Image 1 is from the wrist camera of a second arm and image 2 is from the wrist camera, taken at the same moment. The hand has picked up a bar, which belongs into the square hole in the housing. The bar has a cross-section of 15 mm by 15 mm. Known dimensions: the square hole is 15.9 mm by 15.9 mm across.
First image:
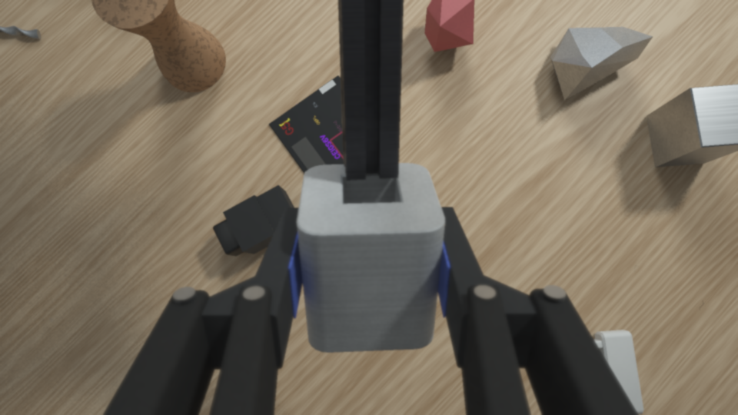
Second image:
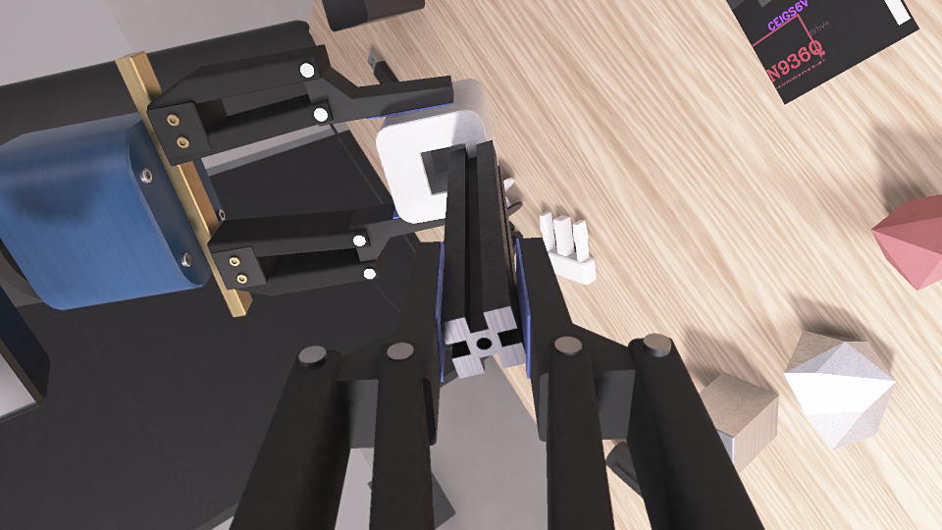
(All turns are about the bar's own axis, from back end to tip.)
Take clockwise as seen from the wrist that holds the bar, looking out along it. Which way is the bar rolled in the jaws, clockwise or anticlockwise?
anticlockwise
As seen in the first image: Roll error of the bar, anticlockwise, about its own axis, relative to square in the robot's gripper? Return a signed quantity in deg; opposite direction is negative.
+13.9
